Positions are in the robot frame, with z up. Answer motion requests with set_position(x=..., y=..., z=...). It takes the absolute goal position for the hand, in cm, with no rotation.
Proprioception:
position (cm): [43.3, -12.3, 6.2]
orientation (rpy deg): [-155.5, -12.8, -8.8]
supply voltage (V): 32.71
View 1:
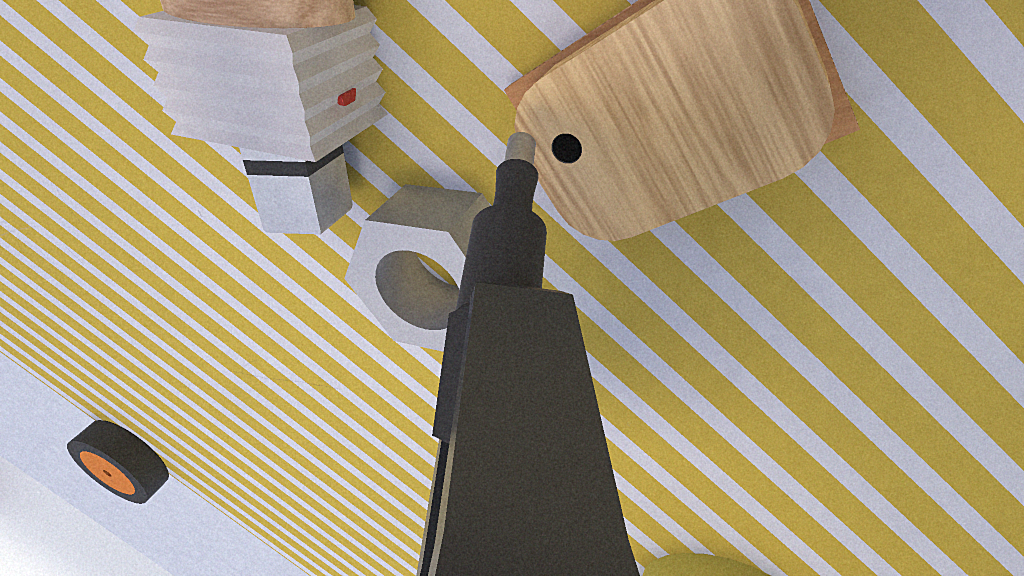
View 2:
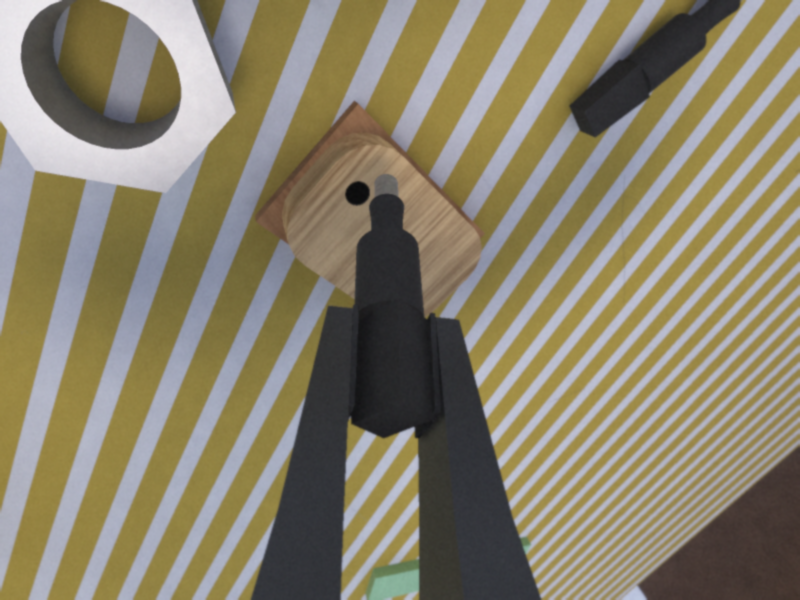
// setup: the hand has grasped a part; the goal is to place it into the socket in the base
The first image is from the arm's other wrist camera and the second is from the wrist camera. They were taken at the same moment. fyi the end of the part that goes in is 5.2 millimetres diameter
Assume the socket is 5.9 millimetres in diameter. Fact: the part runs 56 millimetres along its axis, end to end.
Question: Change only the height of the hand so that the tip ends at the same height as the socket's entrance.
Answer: set_position(x=43.3, y=-12.3, z=5.1)
